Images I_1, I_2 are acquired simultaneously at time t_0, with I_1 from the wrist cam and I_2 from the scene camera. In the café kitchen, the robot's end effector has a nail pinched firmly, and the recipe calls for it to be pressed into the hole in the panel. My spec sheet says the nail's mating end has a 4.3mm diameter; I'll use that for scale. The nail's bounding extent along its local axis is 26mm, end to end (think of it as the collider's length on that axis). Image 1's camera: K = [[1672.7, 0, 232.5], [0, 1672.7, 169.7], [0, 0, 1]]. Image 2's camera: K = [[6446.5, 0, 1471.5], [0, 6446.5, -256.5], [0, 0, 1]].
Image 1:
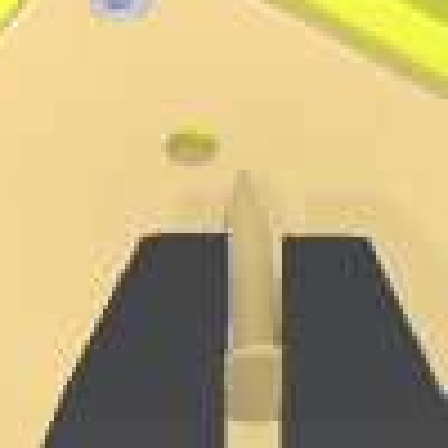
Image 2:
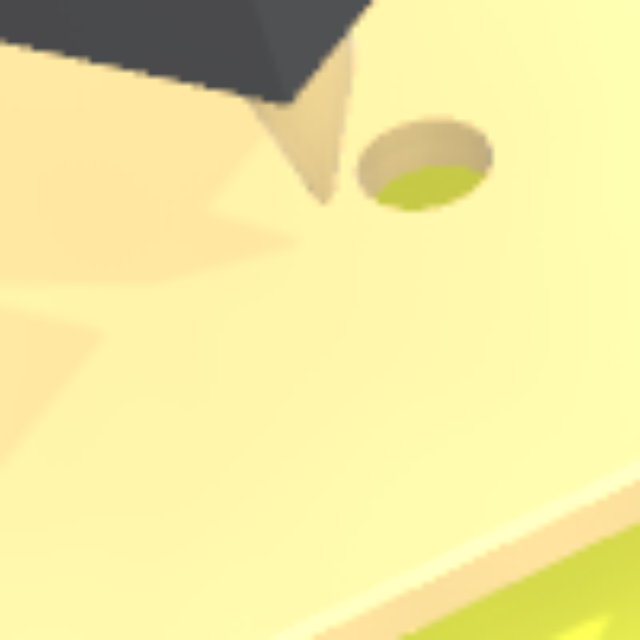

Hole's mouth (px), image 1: [191, 148]
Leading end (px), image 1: [241, 172]
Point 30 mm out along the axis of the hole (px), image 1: [193, 402]
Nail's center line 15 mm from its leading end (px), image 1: [251, 291]
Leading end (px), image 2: [324, 197]
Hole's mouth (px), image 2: [424, 164]
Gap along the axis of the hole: 2.2 mm
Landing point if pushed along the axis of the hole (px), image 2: [333, 243]
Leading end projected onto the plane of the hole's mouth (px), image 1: [240, 155]
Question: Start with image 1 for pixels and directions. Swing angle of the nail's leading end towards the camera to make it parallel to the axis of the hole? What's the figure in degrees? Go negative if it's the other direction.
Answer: +1
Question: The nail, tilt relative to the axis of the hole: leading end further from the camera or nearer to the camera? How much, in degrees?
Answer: 1 deg further
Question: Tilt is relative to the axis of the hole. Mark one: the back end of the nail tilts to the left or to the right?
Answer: right
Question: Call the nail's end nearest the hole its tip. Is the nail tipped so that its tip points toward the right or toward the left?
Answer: Its tip points toward the left.
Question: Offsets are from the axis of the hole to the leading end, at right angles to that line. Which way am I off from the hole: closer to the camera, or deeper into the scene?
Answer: Deeper into the scene.
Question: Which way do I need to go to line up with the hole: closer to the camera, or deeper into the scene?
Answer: Closer to the camera.
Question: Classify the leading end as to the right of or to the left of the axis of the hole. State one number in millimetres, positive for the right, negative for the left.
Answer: +4.7
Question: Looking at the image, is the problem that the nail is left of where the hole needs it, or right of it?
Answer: It's right of it.
